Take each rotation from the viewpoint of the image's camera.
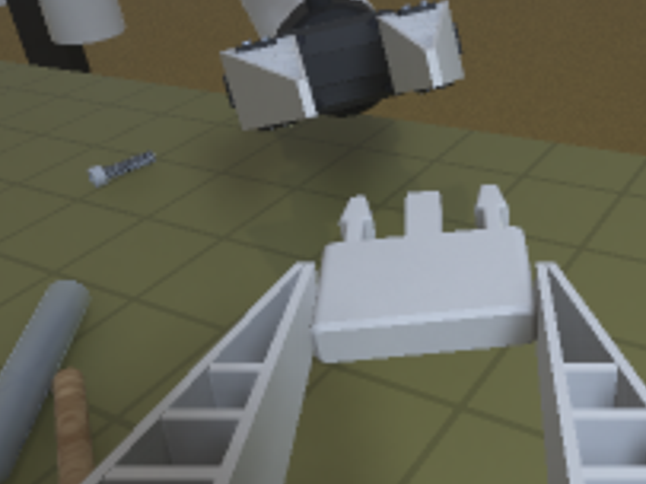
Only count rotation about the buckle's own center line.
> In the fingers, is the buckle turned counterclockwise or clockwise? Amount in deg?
counterclockwise, 4.2 degrees
